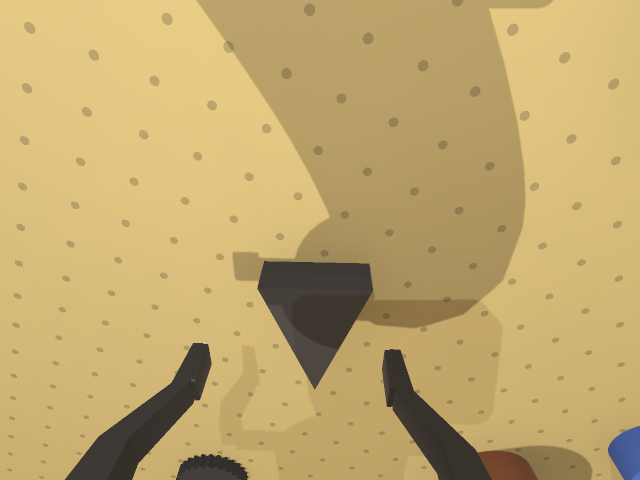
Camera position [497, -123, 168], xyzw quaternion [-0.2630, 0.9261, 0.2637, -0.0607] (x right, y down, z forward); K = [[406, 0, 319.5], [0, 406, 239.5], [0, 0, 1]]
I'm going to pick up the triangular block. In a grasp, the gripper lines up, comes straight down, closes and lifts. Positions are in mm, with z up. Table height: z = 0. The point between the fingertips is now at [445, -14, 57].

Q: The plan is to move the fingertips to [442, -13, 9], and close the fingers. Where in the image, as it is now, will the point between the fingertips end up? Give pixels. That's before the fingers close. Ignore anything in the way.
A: [309, 284]

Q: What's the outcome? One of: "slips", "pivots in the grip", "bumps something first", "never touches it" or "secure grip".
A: secure grip

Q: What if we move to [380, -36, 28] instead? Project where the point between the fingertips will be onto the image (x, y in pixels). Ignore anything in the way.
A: [446, 334]

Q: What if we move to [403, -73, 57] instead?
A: [484, 303]

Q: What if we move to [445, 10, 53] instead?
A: [269, 382]

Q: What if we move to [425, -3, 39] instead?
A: [325, 357]
